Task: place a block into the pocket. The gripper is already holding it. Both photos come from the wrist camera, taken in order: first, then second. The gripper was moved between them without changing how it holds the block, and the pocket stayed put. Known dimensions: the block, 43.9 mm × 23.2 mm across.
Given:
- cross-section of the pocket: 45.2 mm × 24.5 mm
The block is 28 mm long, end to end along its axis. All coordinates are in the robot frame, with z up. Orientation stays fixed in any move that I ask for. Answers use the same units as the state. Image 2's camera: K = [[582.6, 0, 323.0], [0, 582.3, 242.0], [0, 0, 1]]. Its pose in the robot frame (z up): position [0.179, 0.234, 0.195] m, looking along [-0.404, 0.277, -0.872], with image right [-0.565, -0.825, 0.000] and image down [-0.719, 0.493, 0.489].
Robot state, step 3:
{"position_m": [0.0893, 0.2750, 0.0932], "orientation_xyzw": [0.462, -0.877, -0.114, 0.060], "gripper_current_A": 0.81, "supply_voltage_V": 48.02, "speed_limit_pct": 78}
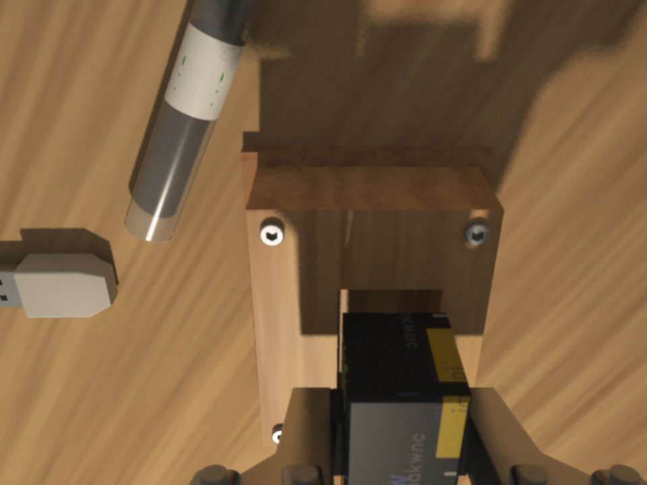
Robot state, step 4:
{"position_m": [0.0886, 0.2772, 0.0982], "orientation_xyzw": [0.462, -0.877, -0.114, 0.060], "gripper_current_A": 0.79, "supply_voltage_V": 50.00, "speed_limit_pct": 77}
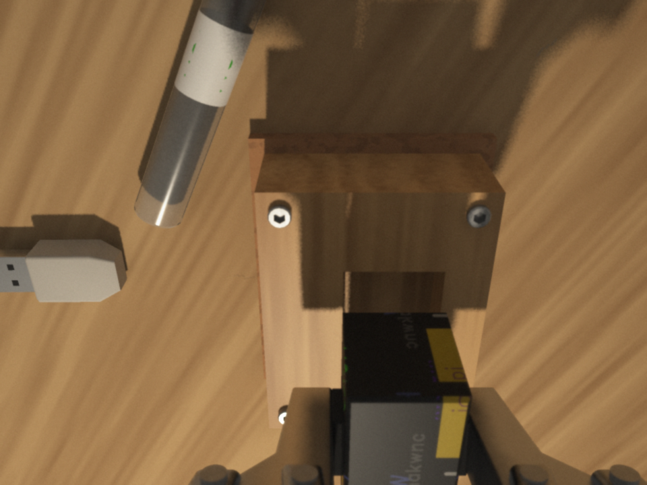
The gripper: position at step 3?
[0.0893, 0.2750, 0.0932]
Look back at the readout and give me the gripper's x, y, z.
[0.0886, 0.2772, 0.0982]
